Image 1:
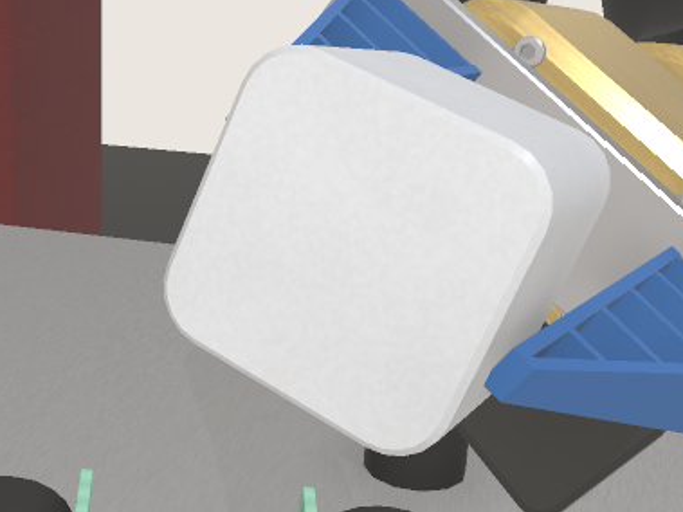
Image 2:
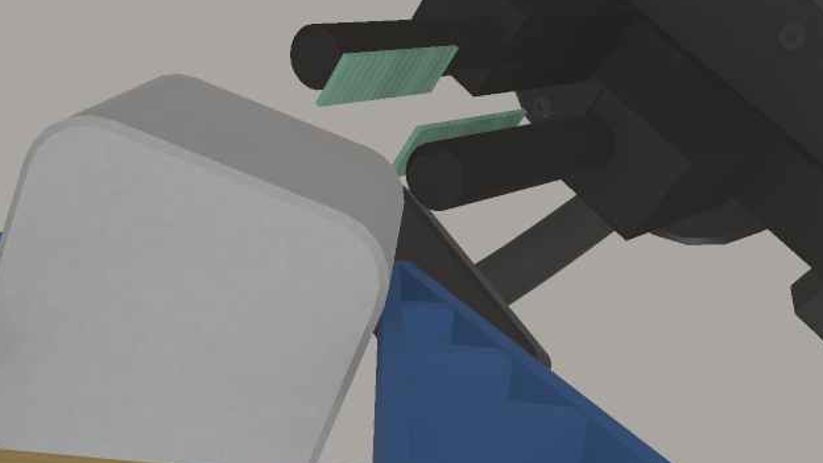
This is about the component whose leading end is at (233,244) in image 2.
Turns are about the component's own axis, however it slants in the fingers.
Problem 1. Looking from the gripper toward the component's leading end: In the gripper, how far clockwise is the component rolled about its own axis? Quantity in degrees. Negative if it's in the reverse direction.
17
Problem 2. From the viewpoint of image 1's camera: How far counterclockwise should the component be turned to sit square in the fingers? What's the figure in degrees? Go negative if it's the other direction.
-17
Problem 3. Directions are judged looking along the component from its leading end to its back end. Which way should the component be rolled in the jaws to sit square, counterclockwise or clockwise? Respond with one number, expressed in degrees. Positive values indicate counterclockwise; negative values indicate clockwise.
-17
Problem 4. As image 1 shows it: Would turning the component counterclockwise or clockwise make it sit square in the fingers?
Clockwise
